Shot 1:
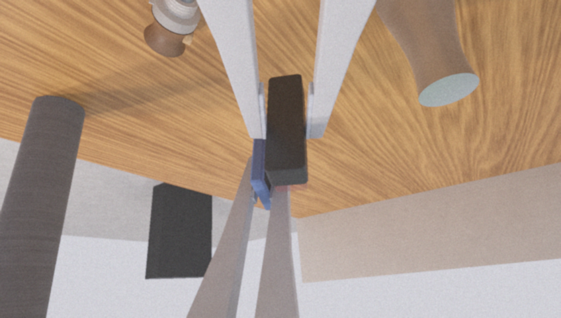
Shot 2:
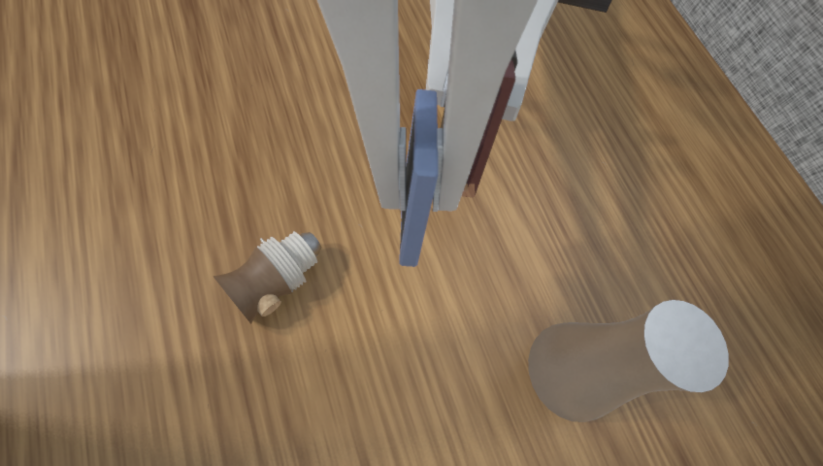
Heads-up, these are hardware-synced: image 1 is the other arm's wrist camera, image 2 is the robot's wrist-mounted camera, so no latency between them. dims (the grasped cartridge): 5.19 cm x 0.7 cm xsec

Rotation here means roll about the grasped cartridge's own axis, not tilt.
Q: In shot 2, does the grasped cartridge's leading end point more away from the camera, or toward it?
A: Away

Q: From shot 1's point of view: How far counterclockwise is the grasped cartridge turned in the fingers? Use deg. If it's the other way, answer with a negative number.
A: 6

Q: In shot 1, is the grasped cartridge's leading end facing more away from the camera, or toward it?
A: Toward
